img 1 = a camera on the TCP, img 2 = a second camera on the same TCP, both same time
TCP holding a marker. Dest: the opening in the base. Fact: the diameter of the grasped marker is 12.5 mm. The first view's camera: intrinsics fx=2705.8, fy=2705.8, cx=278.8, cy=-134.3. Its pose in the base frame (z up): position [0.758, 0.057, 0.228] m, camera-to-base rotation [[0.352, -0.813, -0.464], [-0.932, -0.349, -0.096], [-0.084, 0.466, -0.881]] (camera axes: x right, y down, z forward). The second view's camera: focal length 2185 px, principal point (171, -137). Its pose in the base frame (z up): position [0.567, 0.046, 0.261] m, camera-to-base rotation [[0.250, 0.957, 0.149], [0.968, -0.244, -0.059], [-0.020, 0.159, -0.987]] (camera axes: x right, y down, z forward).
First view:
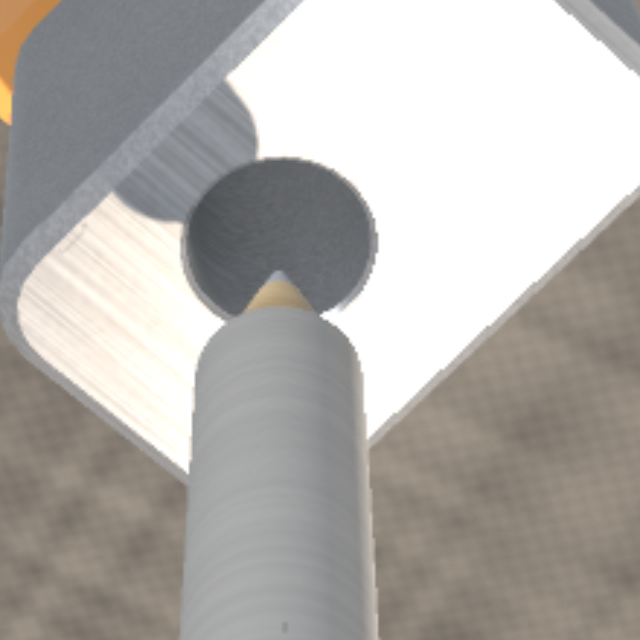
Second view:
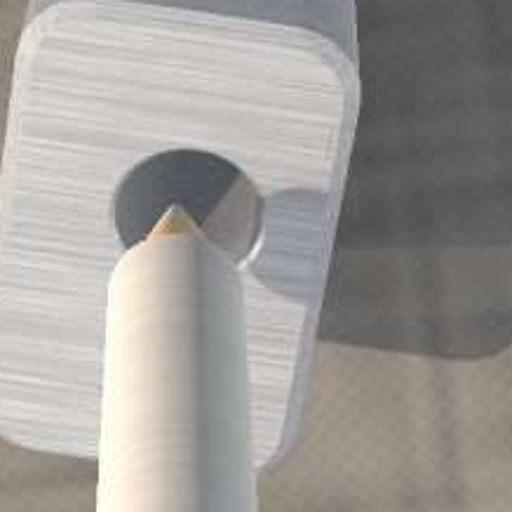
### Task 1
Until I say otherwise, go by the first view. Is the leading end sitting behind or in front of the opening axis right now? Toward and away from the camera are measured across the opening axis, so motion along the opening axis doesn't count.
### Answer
Behind

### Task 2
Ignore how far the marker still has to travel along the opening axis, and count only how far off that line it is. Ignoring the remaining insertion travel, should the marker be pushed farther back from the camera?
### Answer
No.

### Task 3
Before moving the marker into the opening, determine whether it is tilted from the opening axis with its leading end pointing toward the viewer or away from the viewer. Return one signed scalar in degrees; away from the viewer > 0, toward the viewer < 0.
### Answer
+1

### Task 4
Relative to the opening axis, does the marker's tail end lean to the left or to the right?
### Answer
Left
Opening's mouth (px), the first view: (279, 246)
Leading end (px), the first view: (279, 277)
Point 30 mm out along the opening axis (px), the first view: (306, 446)
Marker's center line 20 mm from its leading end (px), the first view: (279, 408)
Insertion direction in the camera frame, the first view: [-0.06, -0.33, 0.94]
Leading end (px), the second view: (175, 209)
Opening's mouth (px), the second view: (188, 218)
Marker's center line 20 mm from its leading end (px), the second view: (176, 315)
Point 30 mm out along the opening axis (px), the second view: (172, 396)
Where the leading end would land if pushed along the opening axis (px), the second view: (176, 202)
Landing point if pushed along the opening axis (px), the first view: (278, 270)
